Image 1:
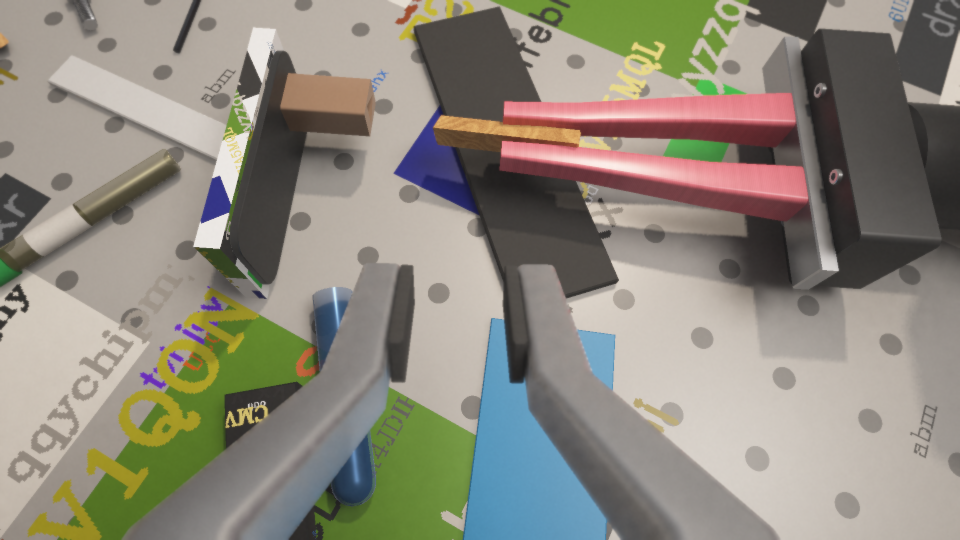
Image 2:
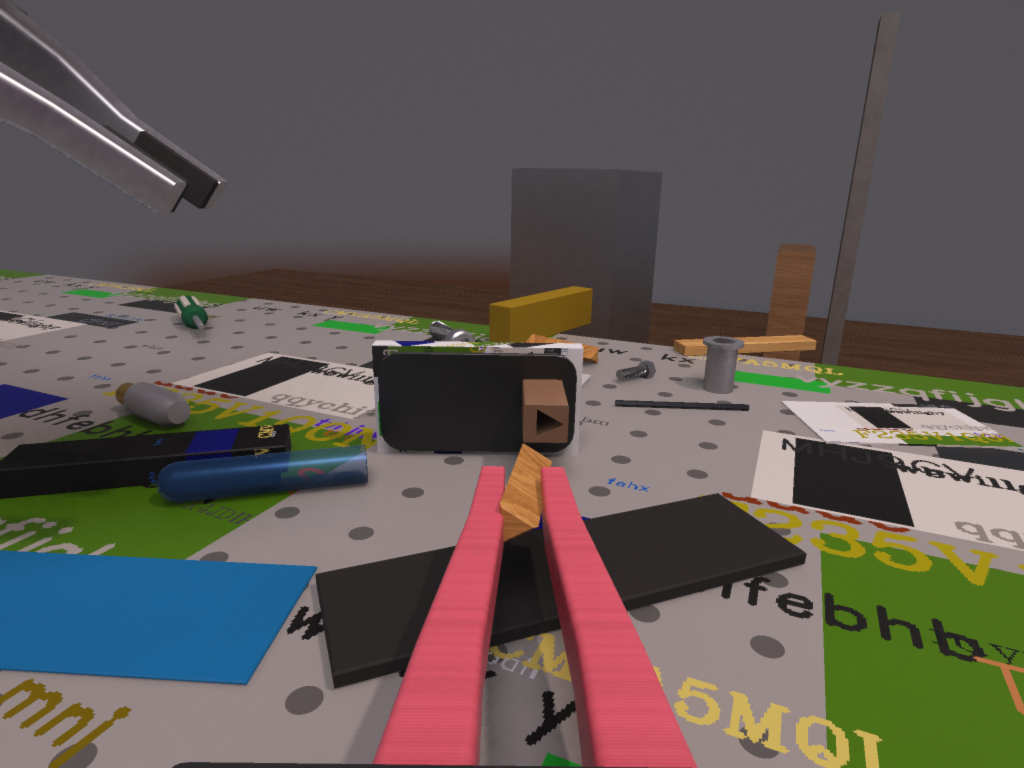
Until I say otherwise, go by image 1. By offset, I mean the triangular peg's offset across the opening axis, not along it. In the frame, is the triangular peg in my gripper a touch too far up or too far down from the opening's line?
down

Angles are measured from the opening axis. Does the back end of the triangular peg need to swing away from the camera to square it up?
Yes

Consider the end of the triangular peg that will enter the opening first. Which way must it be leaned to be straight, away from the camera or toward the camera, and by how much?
Toward the camera, 9.9°

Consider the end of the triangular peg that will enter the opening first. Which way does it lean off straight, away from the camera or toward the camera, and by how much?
Away from the camera, 9.9°

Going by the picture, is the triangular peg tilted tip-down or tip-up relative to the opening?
tip-up
